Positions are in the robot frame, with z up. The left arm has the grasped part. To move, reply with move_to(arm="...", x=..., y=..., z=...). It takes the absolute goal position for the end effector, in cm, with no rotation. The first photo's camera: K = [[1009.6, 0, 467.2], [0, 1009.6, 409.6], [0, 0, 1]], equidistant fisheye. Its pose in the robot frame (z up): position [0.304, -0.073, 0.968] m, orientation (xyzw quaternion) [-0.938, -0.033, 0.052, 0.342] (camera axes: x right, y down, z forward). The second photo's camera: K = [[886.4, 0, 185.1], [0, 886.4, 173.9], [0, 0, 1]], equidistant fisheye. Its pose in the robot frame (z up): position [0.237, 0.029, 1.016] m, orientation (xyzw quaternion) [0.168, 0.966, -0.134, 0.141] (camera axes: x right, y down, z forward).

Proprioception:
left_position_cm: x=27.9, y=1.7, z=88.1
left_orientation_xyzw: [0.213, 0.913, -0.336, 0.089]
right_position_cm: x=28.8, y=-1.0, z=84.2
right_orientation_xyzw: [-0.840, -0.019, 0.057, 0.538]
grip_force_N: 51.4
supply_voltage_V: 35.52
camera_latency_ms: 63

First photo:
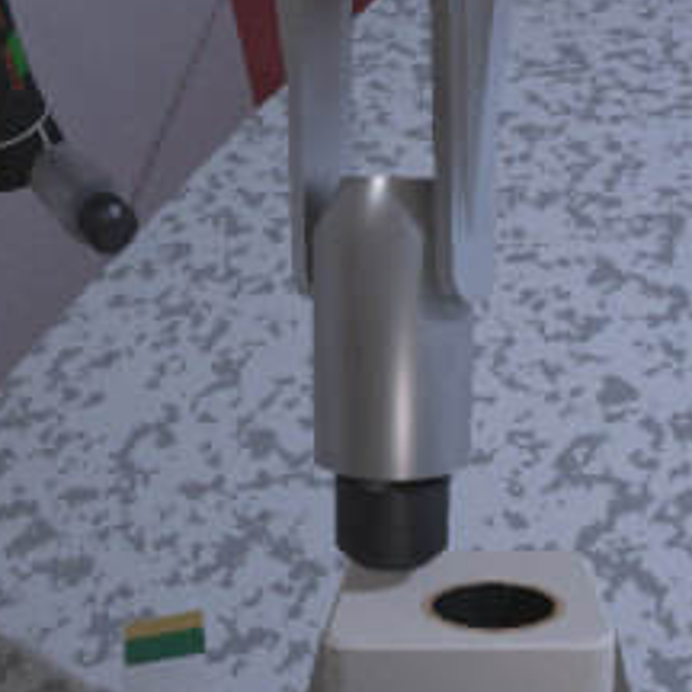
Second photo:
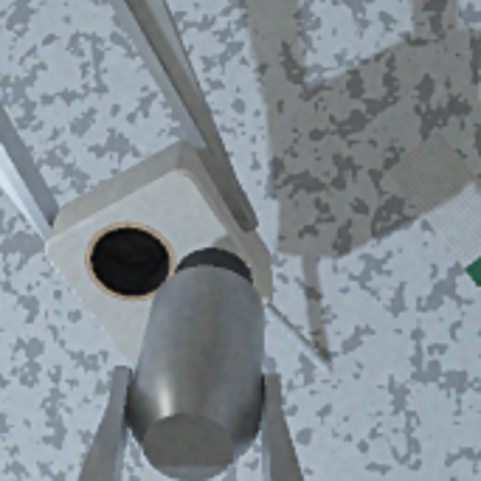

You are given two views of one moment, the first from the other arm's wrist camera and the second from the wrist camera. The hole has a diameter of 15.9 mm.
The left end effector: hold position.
move_to(arm="left", x=27.9, y=1.7, z=88.1)
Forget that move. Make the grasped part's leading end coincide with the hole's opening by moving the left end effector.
move_to(arm="left", x=29.4, y=0.9, z=88.4)
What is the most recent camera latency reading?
63 ms
